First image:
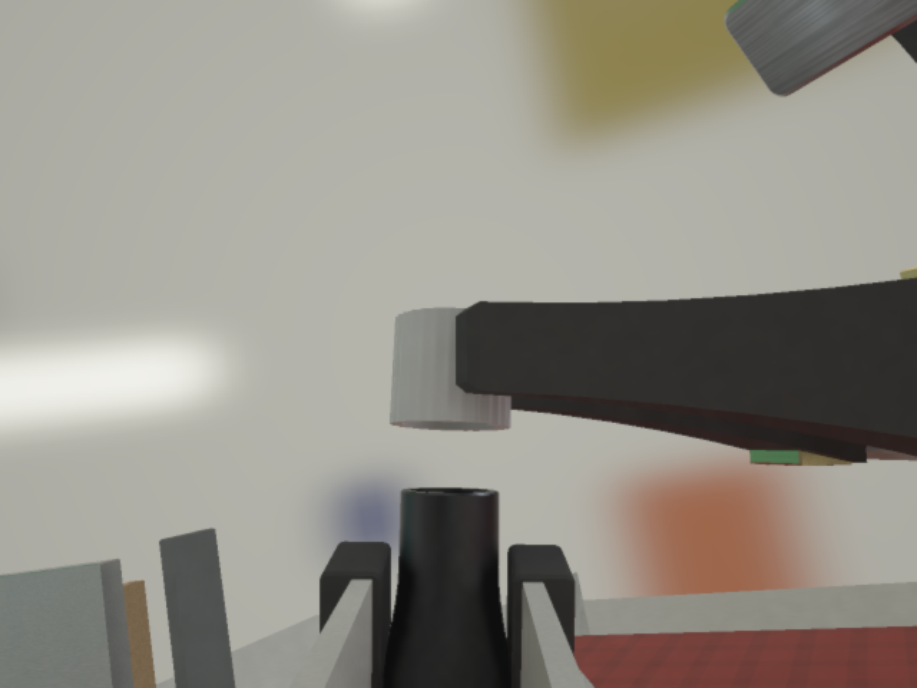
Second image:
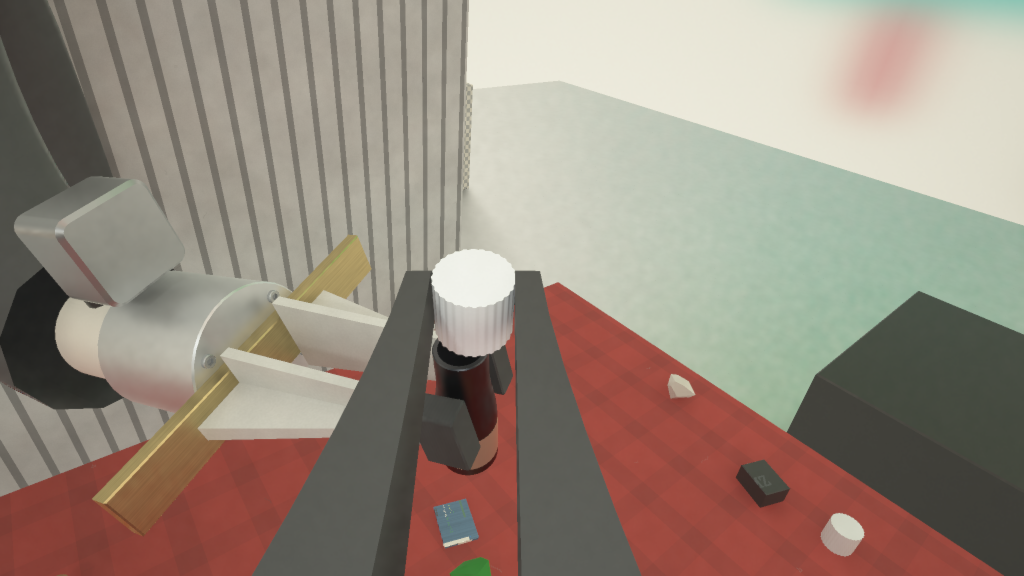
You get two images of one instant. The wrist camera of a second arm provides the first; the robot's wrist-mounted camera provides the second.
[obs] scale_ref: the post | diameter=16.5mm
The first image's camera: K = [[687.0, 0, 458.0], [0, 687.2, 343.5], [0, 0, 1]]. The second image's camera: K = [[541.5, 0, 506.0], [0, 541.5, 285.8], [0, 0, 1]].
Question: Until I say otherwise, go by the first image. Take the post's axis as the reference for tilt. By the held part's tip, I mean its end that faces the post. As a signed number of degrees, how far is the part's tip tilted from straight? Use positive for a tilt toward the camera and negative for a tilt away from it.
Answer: +3°
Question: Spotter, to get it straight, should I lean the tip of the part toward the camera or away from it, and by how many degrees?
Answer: Away from the camera, 3°
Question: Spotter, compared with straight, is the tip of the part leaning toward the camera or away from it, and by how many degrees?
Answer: Toward the camera, 3°
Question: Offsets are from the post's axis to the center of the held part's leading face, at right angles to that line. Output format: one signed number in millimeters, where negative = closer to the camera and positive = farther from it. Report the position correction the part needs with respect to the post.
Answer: -4.6
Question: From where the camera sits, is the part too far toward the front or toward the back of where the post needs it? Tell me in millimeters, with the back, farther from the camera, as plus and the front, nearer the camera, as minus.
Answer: +4.6 mm
